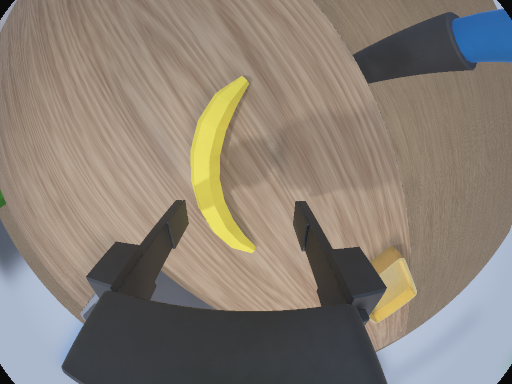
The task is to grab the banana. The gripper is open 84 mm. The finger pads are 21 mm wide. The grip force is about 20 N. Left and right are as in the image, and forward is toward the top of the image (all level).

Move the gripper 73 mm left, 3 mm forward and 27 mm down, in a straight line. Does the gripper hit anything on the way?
Yes

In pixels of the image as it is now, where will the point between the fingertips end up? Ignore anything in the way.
[165, 196]

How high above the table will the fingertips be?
13 mm

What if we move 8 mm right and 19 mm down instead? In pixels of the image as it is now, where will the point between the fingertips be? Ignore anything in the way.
[249, 202]

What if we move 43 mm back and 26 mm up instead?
[240, 277]

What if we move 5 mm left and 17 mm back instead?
[234, 231]

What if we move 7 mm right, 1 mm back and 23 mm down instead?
[249, 201]

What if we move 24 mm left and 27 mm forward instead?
[205, 179]

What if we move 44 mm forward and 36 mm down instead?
[241, 147]

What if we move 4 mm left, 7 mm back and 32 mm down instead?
[237, 204]
